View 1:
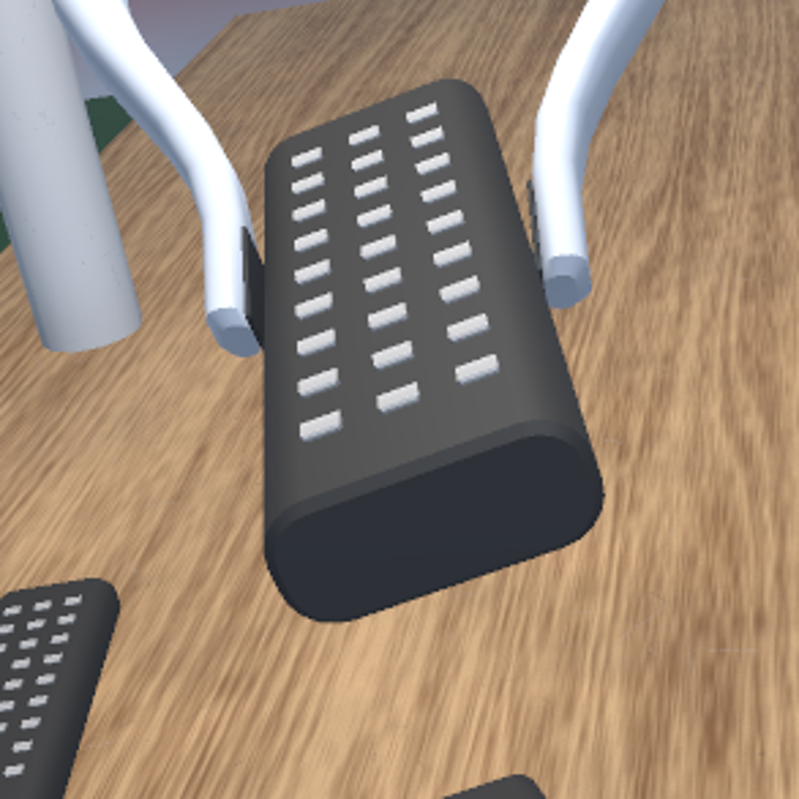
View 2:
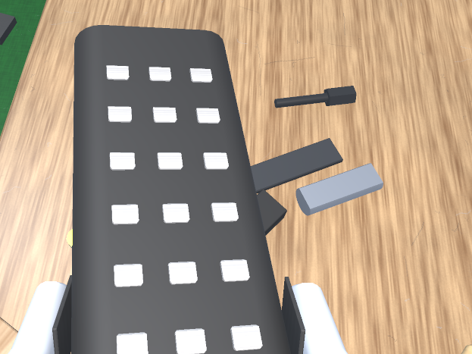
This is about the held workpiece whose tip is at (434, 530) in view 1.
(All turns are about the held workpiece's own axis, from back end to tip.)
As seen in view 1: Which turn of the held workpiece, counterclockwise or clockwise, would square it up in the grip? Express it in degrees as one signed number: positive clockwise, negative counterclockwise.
9
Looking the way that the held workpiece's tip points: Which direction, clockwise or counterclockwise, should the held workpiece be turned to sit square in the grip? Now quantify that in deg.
9° counterclockwise
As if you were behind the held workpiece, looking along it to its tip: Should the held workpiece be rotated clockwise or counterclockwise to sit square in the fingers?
Counterclockwise
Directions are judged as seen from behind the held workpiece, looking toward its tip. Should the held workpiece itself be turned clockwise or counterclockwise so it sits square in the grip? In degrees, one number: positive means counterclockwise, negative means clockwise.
9
